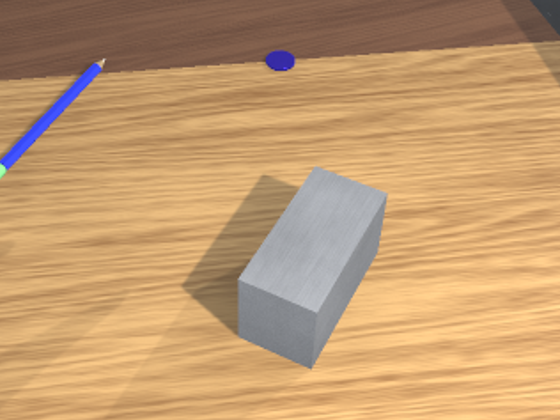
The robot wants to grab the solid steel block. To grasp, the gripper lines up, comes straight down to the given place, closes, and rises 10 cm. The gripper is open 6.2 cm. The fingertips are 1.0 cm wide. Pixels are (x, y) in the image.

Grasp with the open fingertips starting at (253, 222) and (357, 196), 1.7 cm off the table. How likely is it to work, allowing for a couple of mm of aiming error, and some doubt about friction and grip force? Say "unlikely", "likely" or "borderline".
unlikely
